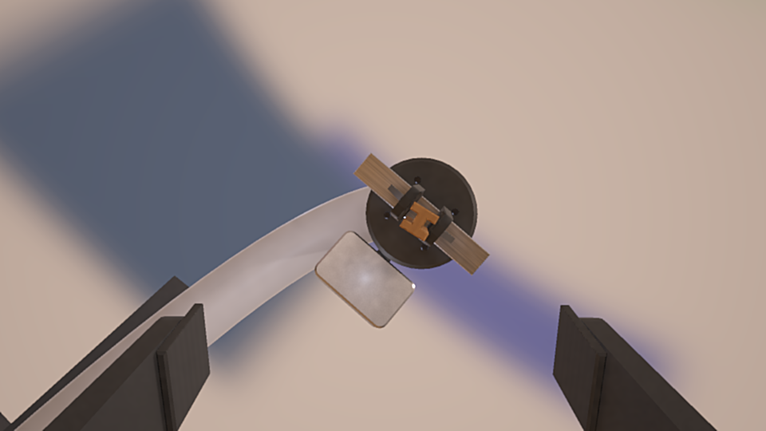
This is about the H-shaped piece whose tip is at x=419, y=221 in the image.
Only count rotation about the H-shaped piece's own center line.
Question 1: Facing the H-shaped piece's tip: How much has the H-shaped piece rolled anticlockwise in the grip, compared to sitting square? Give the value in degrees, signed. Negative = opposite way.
9

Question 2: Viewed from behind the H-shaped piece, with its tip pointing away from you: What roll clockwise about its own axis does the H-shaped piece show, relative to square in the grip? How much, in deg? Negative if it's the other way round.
9

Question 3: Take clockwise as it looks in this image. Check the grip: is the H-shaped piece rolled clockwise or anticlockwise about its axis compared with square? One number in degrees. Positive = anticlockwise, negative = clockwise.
9
